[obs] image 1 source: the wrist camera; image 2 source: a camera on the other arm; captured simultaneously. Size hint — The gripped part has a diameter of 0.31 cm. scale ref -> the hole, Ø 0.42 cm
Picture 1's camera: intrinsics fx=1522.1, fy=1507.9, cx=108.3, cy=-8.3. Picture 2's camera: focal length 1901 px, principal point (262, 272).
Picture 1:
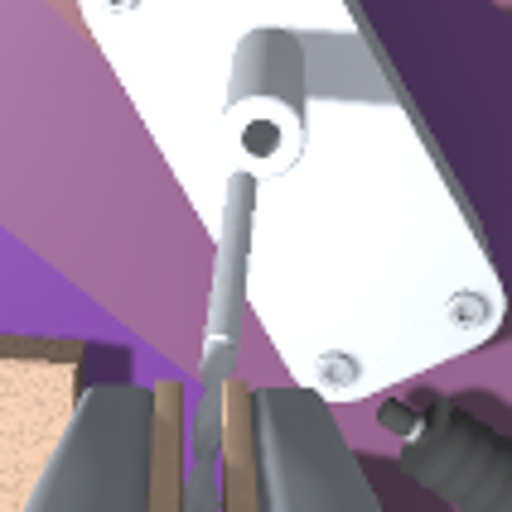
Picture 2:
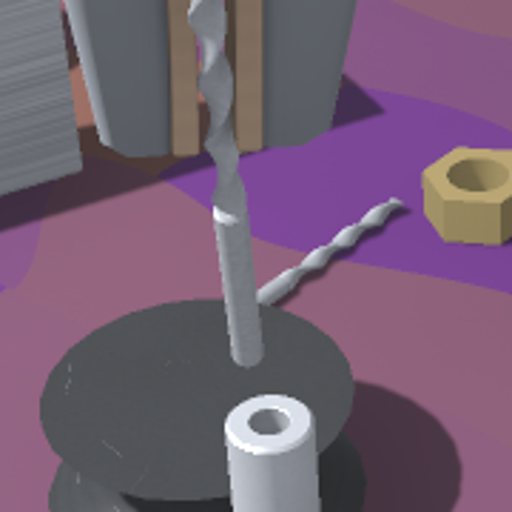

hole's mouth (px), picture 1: (262, 138)
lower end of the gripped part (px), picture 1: (242, 180)
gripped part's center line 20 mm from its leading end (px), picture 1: (224, 319)
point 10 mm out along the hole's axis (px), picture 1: (259, 168)
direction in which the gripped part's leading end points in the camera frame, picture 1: [0.15, -0.51, 0.85]
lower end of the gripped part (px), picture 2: (248, 355)
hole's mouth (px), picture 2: (269, 421)
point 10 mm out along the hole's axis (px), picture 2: (263, 343)
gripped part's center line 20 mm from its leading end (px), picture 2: (233, 234)
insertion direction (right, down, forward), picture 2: [0.06, 0.81, 0.58]
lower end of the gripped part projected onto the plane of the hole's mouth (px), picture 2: (254, 432)
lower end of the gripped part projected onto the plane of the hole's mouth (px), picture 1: (245, 150)

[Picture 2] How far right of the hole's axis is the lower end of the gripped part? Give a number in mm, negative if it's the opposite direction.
-2

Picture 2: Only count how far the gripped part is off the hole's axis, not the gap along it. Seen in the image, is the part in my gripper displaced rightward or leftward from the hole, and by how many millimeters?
Leftward, 2 mm

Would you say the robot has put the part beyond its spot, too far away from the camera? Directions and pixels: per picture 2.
No

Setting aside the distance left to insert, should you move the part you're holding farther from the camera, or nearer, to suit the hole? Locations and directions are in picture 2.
Farther

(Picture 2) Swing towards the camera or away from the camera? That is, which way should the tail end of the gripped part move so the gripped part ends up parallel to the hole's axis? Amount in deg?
19 degrees away

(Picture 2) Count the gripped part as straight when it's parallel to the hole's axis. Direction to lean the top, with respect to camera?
Away from the camera.

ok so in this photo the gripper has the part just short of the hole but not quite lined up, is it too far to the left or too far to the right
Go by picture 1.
too far to the left

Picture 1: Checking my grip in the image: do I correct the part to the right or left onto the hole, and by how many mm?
Right, 2 mm
